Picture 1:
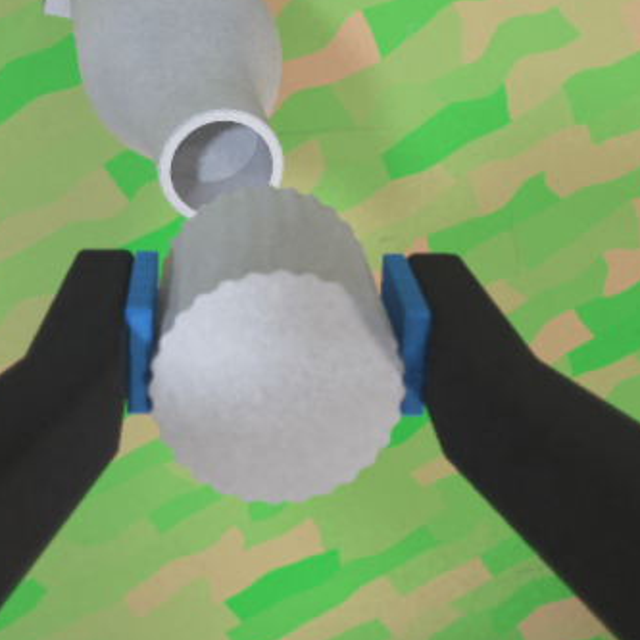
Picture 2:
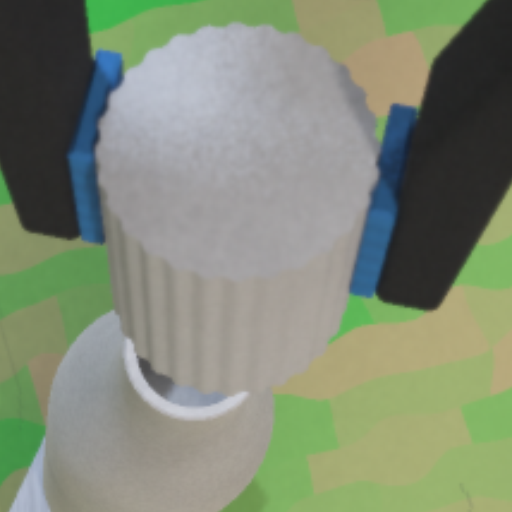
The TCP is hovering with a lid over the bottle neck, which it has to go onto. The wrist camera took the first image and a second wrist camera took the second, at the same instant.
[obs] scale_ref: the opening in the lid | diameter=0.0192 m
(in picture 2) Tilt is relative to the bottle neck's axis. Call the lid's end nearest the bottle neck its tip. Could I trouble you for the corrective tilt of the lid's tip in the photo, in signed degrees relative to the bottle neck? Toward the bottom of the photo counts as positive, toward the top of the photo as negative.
-9°

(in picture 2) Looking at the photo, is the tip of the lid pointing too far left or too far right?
It's pointing too far right.

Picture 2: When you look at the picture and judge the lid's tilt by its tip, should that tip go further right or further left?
The tip should go further left.

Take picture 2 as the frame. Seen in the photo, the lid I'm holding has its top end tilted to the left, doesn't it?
Yes
